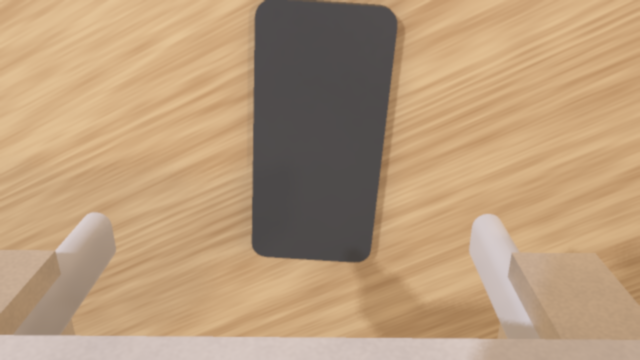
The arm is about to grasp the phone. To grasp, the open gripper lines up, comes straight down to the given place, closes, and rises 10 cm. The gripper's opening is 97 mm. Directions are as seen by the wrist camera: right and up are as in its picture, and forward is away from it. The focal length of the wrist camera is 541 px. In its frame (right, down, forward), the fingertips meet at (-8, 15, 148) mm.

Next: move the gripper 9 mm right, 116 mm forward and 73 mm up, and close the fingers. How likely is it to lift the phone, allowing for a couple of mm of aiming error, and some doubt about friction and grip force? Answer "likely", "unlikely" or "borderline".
borderline

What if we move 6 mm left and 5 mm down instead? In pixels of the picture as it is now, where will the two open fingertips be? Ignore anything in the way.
(93, 251) and (447, 252)

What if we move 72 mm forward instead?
(181, 216) and (420, 217)

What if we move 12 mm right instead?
(157, 234) and (512, 236)

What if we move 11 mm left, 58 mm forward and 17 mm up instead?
(144, 174) and (398, 175)

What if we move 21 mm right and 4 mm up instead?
(191, 220) and (547, 222)

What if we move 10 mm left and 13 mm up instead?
(77, 186) and (432, 187)

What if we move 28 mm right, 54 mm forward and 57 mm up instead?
(244, 68) and (504, 68)
